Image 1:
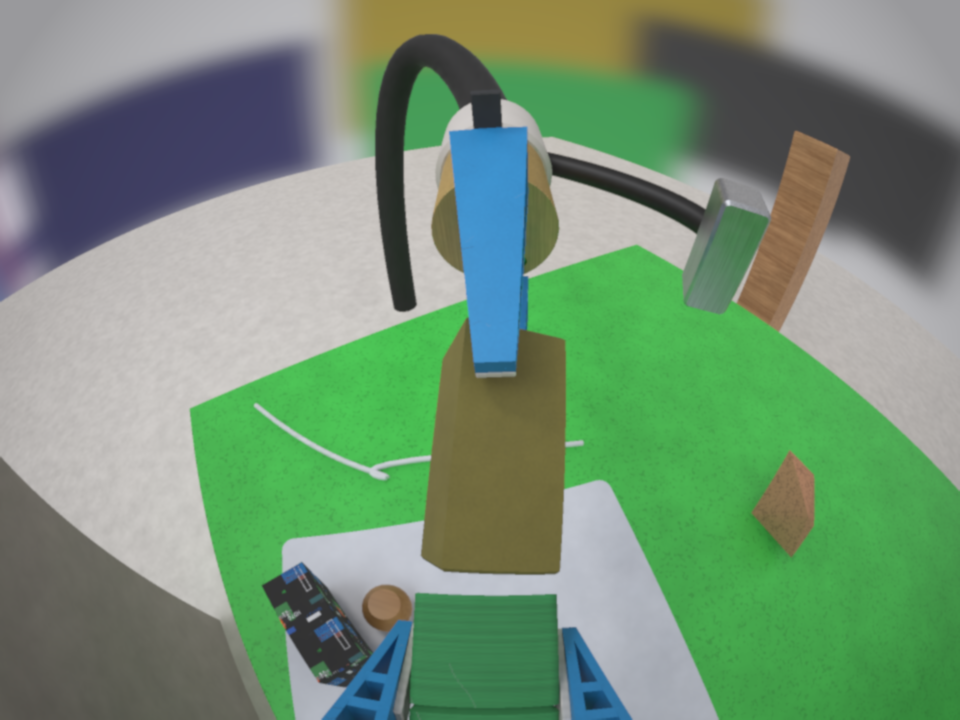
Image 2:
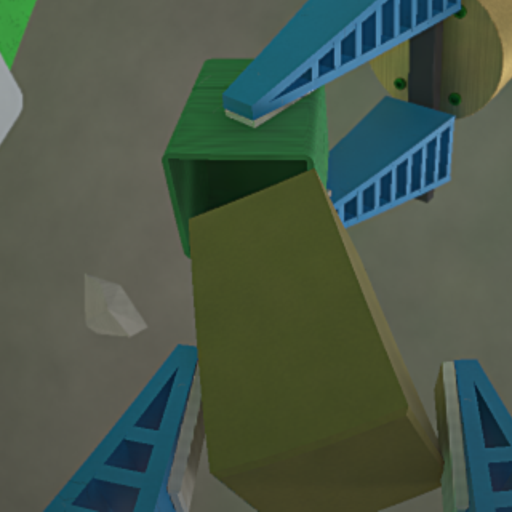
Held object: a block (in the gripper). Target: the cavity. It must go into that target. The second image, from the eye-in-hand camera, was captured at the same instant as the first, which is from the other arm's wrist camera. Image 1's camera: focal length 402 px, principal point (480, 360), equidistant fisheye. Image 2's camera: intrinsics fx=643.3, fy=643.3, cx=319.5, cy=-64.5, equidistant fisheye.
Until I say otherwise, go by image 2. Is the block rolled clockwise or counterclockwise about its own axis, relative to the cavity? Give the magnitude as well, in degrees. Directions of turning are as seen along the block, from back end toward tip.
Counterclockwise, 17°
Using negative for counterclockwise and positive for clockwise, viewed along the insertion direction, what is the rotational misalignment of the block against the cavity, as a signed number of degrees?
-17°
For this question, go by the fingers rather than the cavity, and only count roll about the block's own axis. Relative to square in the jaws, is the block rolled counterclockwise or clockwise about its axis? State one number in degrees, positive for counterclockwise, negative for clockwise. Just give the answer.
23
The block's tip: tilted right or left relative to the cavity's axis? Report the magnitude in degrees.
Left, 13°
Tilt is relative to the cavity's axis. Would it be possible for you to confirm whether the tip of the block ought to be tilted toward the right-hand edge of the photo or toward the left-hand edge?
It ought to be tilted toward the right-hand edge.
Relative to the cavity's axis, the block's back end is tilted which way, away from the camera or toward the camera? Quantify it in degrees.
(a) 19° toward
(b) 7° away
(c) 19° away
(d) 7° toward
d
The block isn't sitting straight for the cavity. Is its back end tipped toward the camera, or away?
Toward
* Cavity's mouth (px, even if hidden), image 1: (485, 600)
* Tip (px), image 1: (484, 568)
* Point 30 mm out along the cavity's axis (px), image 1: (486, 504)
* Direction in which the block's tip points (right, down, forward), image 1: [-0.08, 0.91, -0.41]
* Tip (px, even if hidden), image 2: (277, 238)
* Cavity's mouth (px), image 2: (244, 212)
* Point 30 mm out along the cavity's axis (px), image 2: (223, 306)
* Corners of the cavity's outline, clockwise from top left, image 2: (167, 158), (306, 160), (315, 259), (190, 255)
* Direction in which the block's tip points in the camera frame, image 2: [-0.20, -0.22, 0.96]
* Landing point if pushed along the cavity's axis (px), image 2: (281, 214)
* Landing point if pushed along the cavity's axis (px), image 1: (483, 598)
